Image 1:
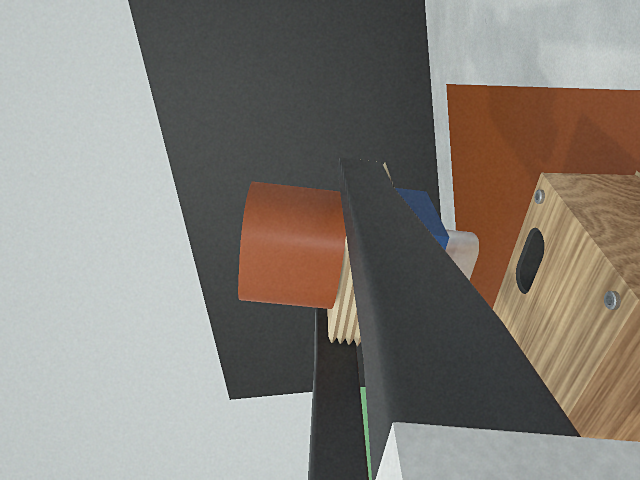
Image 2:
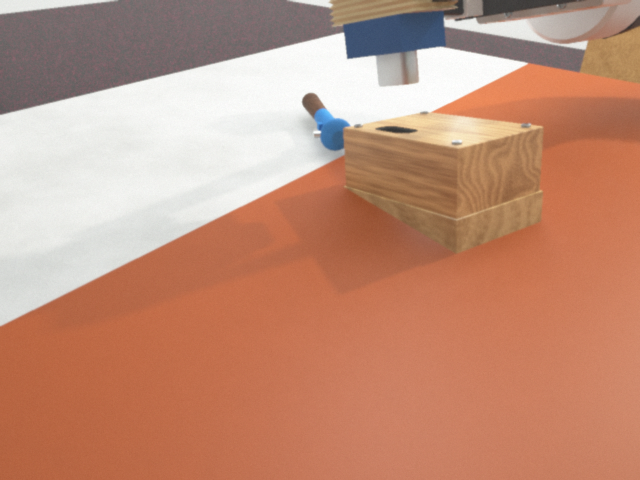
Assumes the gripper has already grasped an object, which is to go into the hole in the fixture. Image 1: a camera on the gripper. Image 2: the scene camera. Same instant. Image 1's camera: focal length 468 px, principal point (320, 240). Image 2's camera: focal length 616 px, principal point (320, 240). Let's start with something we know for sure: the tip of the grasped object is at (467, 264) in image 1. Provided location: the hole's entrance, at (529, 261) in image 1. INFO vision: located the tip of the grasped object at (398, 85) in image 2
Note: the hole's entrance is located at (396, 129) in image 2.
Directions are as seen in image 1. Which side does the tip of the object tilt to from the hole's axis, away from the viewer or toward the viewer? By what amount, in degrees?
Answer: 3° away
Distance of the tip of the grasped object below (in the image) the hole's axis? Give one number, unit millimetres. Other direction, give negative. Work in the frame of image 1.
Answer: 1.4
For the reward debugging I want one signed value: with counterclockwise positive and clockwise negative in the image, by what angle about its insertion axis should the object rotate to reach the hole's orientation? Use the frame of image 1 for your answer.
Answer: -7°
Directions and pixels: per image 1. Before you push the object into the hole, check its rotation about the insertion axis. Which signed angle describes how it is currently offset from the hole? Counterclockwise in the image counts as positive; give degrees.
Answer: +7°
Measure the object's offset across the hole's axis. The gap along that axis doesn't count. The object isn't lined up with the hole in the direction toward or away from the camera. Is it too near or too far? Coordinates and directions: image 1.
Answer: Too near
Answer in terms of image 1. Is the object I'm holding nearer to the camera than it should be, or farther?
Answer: It's nearer than it should be.
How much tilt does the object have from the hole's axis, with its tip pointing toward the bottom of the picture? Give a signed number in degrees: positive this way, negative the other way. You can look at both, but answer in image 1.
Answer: 5
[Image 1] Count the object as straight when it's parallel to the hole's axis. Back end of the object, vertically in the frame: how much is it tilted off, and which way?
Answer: 5°, up
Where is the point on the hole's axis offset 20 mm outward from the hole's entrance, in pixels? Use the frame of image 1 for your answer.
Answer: (468, 259)
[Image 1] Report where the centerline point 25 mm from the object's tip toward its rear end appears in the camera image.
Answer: (391, 256)
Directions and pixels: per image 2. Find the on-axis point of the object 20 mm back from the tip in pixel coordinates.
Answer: (394, 40)
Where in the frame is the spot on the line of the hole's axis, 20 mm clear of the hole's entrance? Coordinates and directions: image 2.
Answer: (395, 87)
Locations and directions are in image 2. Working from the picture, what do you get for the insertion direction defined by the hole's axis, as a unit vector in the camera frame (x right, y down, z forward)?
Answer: [0.06, 0.93, 0.35]
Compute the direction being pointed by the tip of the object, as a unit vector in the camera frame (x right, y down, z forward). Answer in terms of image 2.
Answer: [0.13, 0.95, 0.28]
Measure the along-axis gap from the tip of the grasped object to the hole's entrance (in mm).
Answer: 20.8
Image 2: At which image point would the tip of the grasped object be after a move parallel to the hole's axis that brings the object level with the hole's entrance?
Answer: (399, 128)
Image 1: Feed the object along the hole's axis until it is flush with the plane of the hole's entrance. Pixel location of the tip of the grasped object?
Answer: (531, 265)
